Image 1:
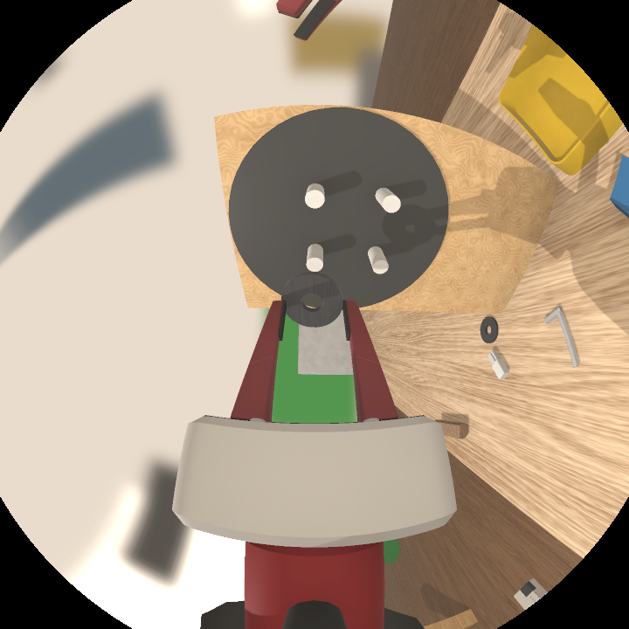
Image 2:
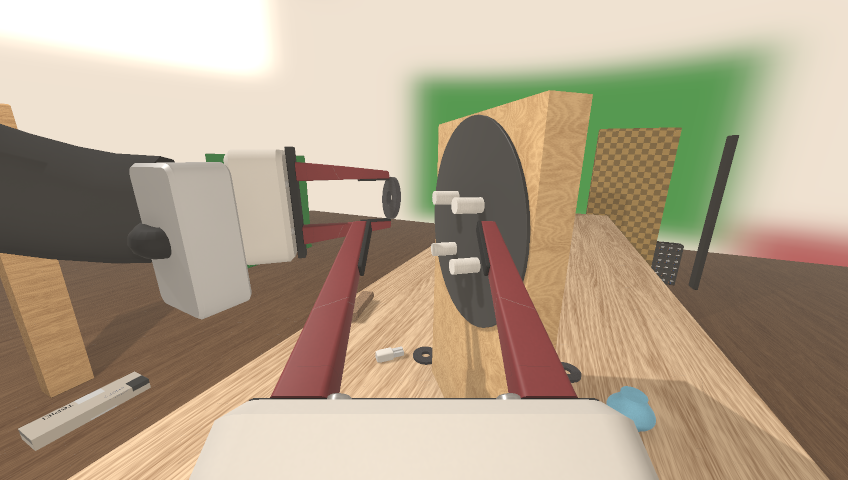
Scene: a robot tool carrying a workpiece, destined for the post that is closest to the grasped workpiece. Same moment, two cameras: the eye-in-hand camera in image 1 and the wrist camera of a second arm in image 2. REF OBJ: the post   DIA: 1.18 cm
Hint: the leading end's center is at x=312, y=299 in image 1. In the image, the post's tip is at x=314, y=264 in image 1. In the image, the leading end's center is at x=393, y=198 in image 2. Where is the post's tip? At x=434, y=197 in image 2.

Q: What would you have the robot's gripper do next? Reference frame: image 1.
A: Swing the workpiece's rear end 5° to the right and 9° away from the viewer, pivoting on its leading end. Move the workpiece 1 mm toward the viewer. Then guide it straight on.
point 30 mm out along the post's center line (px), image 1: x=313, y=291
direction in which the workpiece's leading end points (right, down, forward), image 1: [0.11, -0.57, 0.82]
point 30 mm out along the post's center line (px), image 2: x=400, y=198
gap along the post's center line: 36 mm
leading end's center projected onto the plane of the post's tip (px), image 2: x=433, y=197
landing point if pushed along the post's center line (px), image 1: x=314, y=266
